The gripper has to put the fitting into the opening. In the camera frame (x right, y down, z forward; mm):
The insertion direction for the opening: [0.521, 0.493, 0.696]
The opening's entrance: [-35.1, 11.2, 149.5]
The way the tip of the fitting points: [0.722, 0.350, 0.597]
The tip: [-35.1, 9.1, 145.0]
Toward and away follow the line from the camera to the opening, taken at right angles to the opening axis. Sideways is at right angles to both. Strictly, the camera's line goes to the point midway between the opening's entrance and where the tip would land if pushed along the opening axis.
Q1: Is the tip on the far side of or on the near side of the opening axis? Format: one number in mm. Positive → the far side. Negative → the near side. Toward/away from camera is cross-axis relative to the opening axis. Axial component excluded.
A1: -2.5

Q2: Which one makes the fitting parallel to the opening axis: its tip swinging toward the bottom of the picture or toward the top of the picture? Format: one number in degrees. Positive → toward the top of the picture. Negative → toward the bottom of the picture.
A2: -12

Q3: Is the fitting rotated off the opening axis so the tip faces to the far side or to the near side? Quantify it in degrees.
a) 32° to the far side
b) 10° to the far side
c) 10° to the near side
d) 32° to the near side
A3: c
